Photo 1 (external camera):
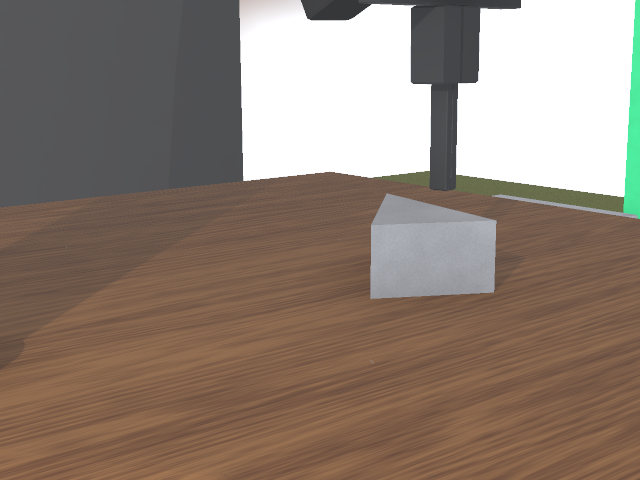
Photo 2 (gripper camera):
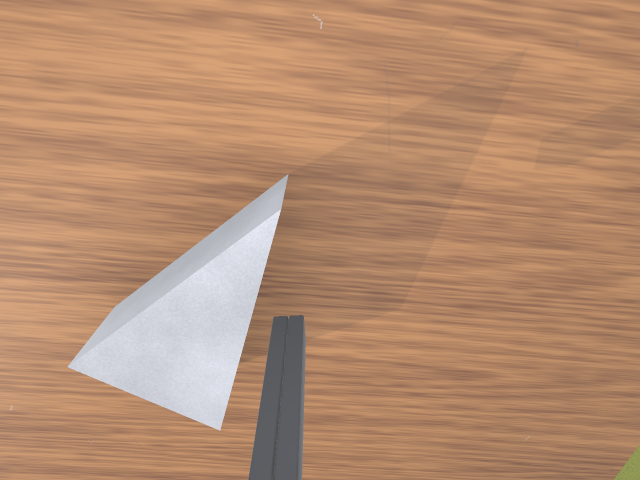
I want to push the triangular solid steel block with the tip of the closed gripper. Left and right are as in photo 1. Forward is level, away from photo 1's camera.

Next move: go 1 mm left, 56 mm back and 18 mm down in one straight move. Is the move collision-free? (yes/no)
no
